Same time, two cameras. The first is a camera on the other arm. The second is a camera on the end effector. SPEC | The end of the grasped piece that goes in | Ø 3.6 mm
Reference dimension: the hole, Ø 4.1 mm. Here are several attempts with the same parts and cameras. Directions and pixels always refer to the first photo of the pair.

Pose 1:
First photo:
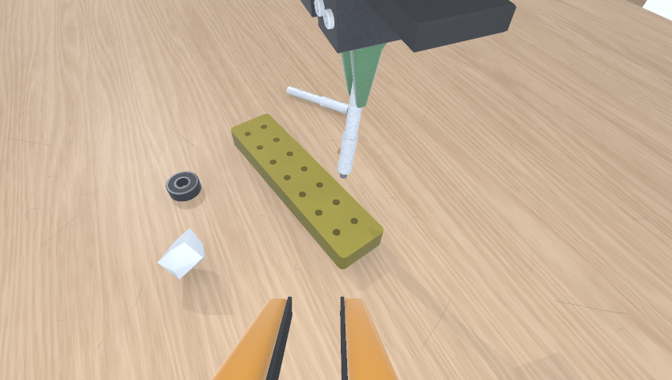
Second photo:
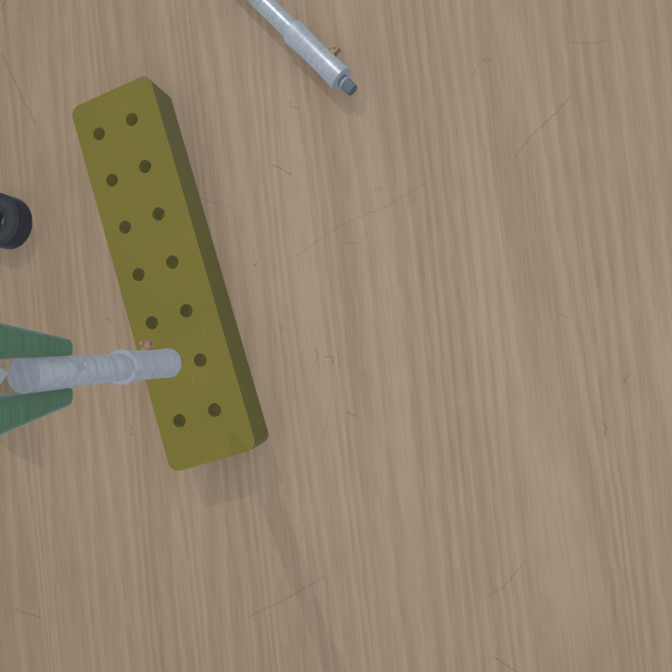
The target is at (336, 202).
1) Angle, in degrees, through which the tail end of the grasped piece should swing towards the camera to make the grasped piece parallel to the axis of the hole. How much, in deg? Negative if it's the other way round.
2

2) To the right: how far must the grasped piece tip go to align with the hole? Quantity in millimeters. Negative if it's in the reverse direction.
-2.7

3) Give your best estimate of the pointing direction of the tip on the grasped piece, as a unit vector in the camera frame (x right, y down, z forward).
[-0.11, 0.66, 0.74]

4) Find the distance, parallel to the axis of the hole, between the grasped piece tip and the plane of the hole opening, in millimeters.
20.1 mm

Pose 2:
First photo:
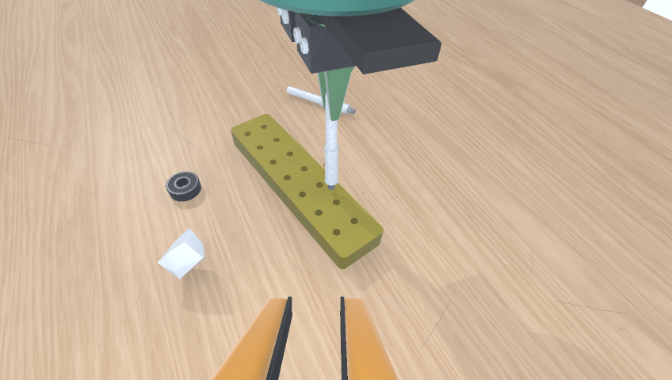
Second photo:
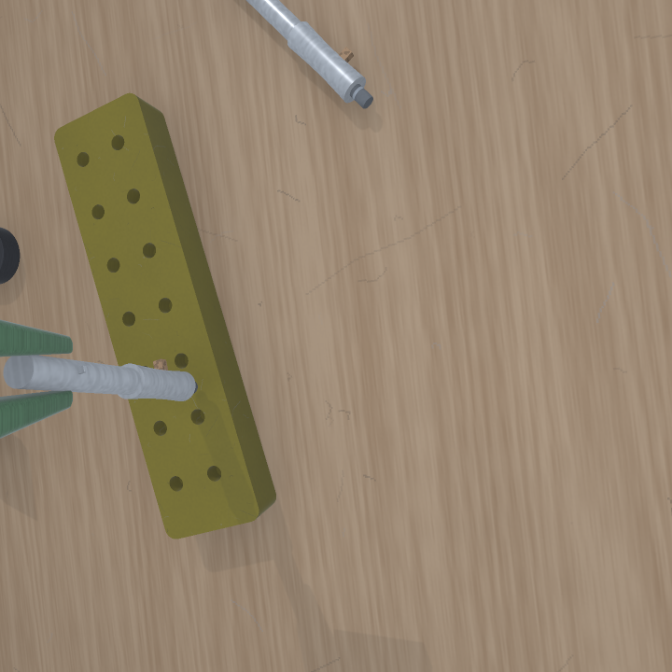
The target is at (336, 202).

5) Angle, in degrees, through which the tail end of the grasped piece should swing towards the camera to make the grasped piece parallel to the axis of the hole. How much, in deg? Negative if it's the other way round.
10

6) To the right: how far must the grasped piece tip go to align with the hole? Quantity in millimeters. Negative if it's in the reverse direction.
3.1

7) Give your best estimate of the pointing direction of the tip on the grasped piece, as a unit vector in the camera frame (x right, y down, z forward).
[-0.01, 0.76, 0.65]

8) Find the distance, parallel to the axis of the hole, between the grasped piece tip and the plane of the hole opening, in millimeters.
2.9 mm

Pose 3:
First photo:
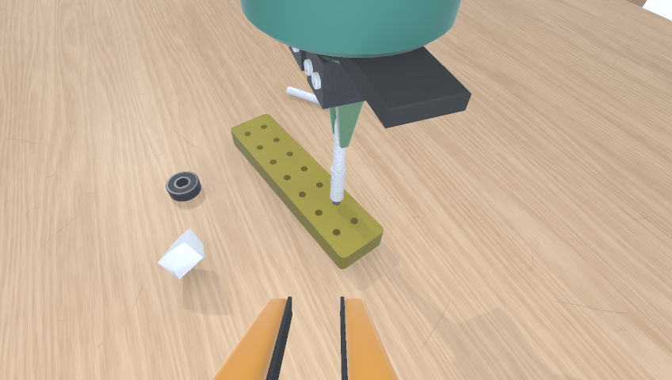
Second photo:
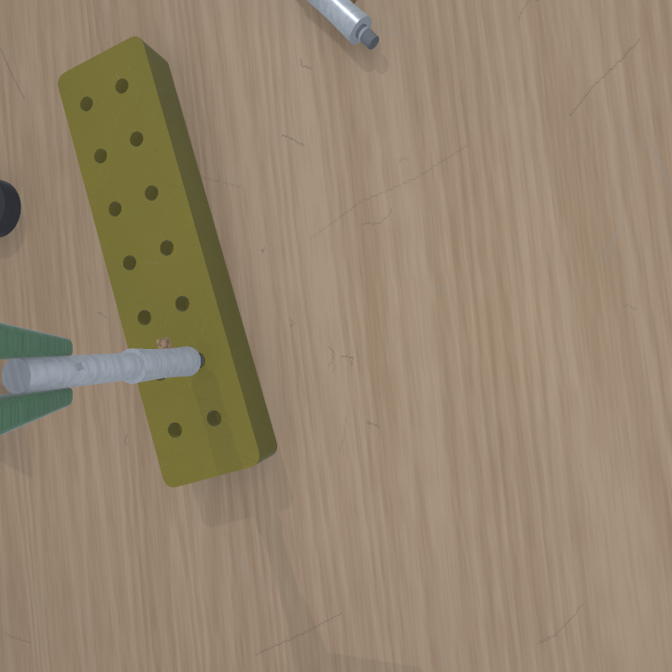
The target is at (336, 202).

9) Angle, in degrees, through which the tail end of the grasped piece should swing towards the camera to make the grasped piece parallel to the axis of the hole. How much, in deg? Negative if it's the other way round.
0

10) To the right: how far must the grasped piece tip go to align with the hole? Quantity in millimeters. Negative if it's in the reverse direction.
0.0

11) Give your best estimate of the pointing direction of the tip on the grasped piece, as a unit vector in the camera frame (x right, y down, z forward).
[-0.04, 0.64, 0.77]

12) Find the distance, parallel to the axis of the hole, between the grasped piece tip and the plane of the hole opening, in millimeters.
0.1 mm

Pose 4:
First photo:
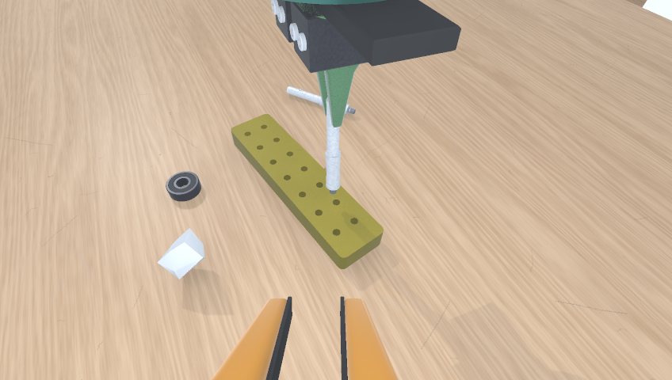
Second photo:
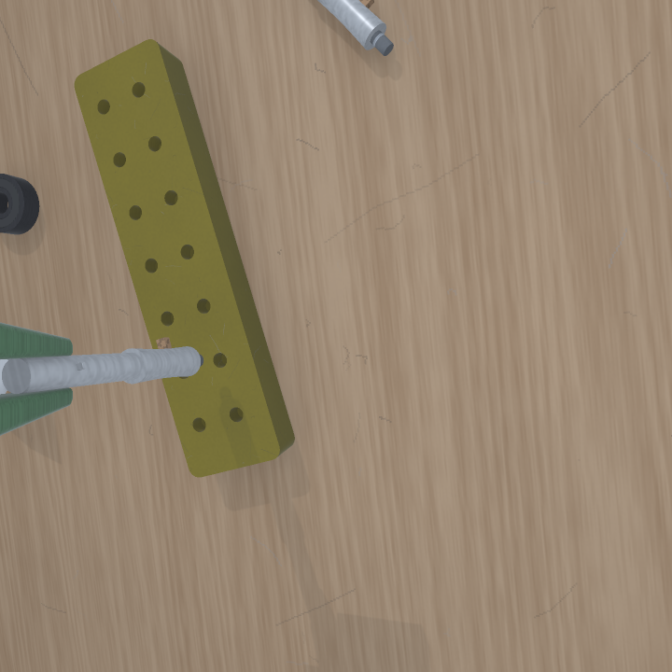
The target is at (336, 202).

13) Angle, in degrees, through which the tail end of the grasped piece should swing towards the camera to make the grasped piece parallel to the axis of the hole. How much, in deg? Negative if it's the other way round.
4

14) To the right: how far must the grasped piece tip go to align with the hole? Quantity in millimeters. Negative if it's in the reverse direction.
2.1

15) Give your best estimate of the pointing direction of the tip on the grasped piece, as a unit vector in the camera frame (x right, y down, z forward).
[-0.01, 0.69, 0.72]

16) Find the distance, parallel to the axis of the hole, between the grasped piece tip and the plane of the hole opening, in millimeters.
8.7 mm

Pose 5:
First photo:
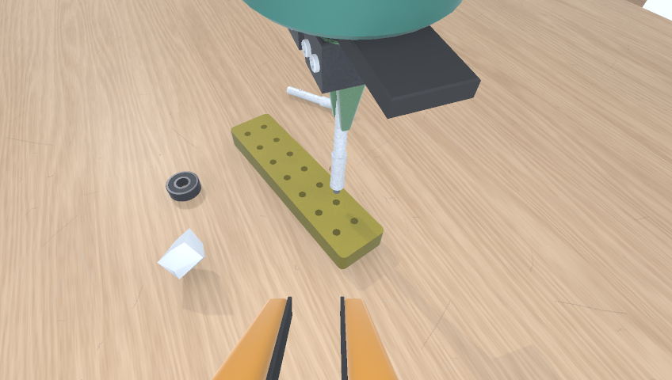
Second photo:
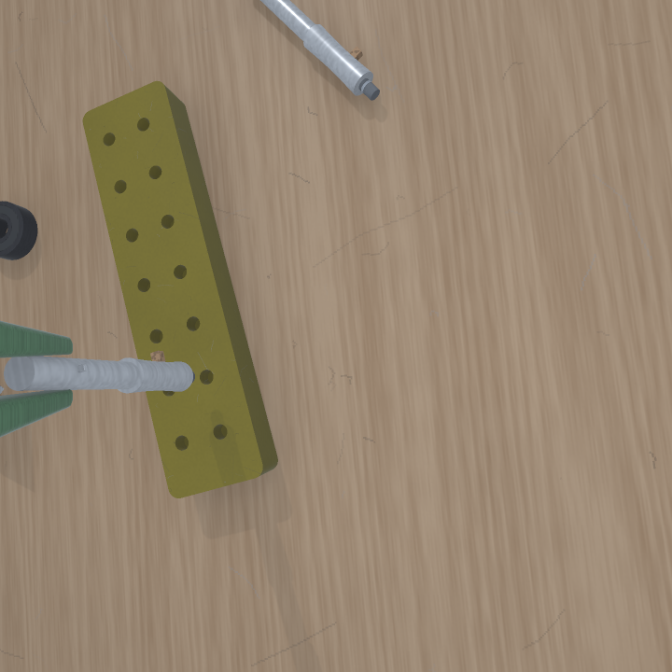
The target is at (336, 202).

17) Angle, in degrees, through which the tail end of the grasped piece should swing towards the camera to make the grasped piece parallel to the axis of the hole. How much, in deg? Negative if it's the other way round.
1

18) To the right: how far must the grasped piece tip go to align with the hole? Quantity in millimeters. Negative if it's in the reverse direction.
0.2

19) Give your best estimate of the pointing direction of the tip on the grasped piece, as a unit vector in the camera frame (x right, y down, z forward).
[-0.05, 0.65, 0.76]

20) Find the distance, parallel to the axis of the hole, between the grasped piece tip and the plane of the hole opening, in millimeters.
9.3 mm

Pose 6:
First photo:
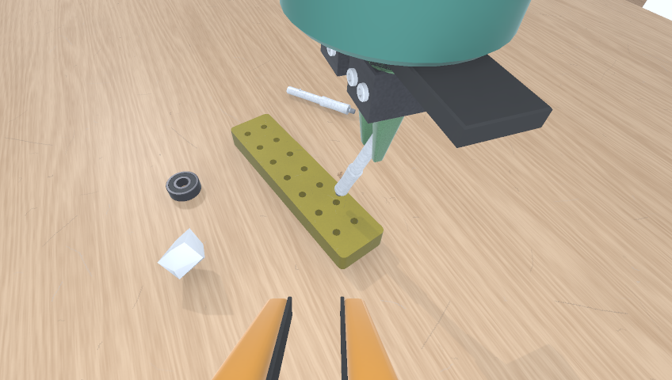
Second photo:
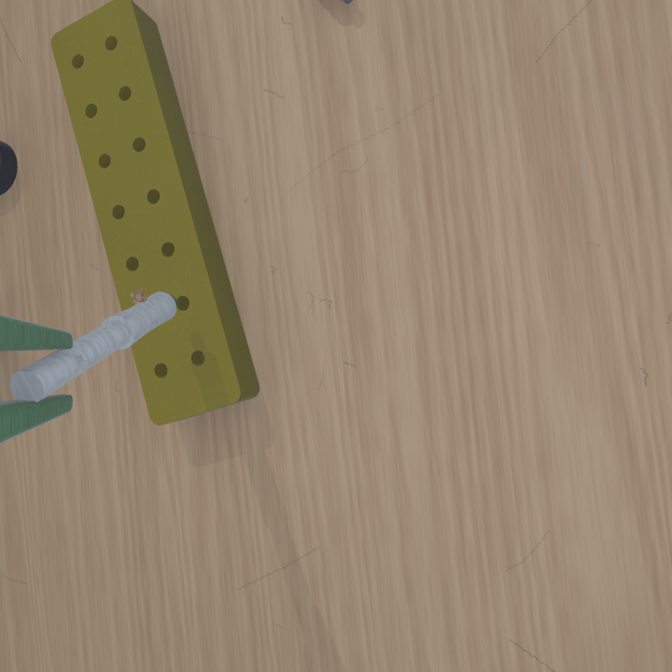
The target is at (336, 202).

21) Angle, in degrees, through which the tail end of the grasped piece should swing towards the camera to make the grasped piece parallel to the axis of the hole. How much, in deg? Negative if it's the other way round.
-13

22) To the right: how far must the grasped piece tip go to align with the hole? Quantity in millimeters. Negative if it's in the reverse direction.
-0.9

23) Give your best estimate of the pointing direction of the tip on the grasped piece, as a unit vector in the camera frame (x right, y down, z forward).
[-0.29, 0.42, 0.86]

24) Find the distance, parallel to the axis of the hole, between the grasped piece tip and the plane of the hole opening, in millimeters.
7.4 mm
